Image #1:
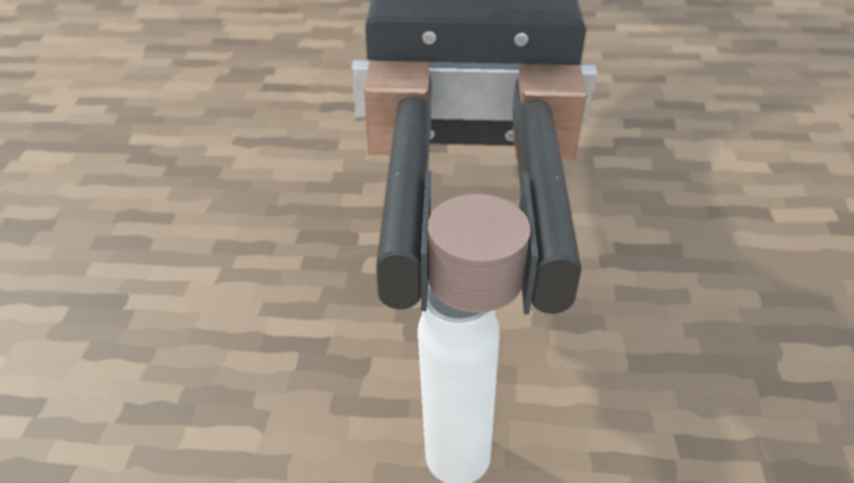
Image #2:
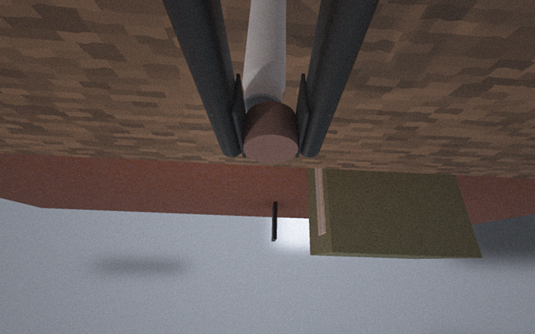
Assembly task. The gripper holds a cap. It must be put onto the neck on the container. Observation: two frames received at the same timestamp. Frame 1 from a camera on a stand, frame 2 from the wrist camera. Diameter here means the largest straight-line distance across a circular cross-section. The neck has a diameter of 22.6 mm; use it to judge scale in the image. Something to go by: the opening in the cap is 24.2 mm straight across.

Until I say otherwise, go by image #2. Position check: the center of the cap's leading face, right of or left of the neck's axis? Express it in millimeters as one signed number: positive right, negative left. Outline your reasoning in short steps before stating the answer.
Leading end at (270, 119), neck at (262, 107)
Gap along the axis ≈ 7.8 mm
Pushed straight on, it lands at (271, 107)
Its miss has a component of 8.4 px right
Scale that way ≈ 1.75 px/mm
Offset = 8.4 / 1.75 = 4.8 mm
Final answer: 4.8
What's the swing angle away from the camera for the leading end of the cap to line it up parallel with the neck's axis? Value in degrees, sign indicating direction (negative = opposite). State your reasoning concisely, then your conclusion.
Leading end at (270, 119)
20 mm back along its center line: (270, 149)
If it were straight, that would be at (269, 150)
The difference has a component of 0.9 px towards the camera
At about 0.91 px/mm, that's 0.9 / 0.91 = 1.0 mm
Its back end leans asin(1.0 / 20) = 3° that way, so its leading end points away from the camera
Final answer: -3
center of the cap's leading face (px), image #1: (475, 277)
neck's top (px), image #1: (458, 294)
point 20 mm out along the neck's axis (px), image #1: (459, 249)
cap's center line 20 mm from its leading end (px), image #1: (478, 226)
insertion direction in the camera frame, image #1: [0.03, 0.70, 0.71]
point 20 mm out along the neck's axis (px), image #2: (260, 137)
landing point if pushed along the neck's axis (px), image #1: (474, 294)
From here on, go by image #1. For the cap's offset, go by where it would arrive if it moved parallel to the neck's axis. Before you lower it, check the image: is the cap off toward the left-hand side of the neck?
No
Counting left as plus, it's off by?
-4.8 mm
